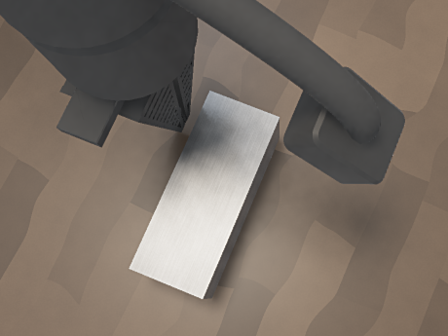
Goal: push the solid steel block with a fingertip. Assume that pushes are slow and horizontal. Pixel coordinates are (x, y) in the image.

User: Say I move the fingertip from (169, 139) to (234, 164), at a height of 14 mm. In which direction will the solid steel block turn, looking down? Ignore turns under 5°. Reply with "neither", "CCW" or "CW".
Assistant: CW
